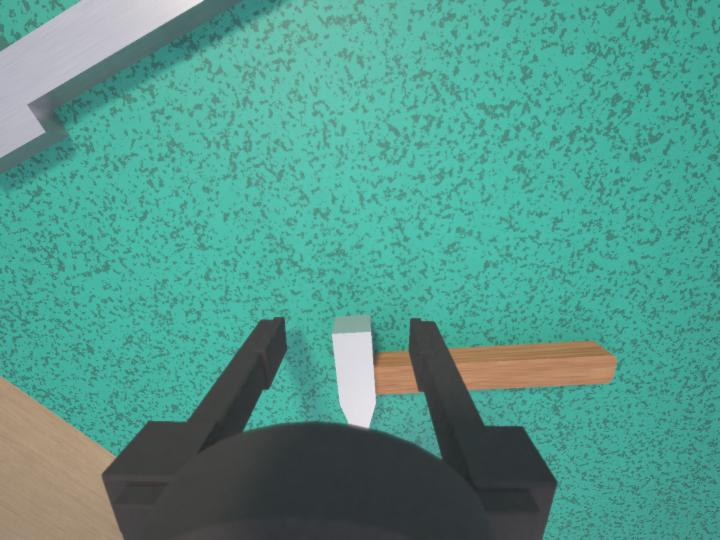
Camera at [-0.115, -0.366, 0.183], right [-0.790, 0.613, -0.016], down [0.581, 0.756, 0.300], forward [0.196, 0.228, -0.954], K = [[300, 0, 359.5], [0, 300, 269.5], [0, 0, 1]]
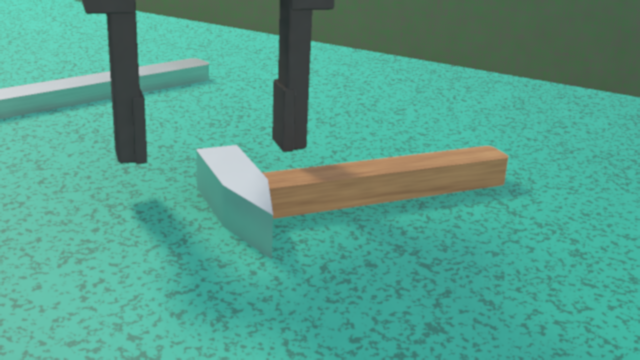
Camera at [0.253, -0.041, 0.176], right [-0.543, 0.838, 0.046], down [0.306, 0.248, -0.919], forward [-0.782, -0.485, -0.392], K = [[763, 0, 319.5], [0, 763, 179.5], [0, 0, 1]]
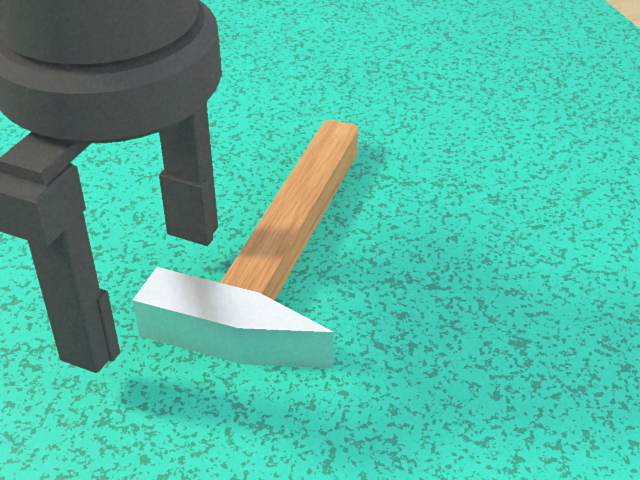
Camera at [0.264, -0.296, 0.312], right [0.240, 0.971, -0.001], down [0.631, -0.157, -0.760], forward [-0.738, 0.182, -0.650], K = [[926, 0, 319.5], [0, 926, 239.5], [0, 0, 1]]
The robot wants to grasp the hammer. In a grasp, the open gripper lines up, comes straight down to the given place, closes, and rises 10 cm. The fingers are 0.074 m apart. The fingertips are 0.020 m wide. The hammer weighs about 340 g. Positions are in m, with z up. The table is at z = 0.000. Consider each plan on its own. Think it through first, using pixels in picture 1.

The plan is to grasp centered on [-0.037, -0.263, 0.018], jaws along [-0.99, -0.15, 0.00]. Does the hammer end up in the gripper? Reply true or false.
Open fingertips: [328, 415] and [407, 347]
Their height above the table: 0.018 m
Way in: clear.
The fingers overlap it by 0.005 m from their tips.
Width at the pads: 0.042 m
Once gripped, the pads press on it head-on.
Weight: about 340 g
Center of mass: [369, 372], 0.011 m horizontally from the middle of where it's gripped
The pads can hold that.
Answer: true

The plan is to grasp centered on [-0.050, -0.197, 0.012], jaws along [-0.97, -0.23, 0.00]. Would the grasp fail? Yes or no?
Open fingertips: [403, 459] and [474, 396]
Their height above the table: 0.012 m
Way in: a finger hits the hammer at [471, 387].
Answer: Yes

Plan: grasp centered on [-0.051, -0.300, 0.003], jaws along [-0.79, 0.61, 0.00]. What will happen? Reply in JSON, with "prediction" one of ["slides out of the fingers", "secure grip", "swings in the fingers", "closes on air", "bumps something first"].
Open fingertips: [293, 319] and [405, 320]
Their height above the table: 0.003 m
Way in: clear.
The fingers overlap it by 0.020 m from their tips.
Width at the pads: 0.024 m
Once gripped, the pads press on it head-on.
Weight: about 340 g
Center of mass: [369, 372], 0.034 m horizontally from the middle of where it's gripped
The pads can hold that.
Answer: {"prediction": "secure grip"}
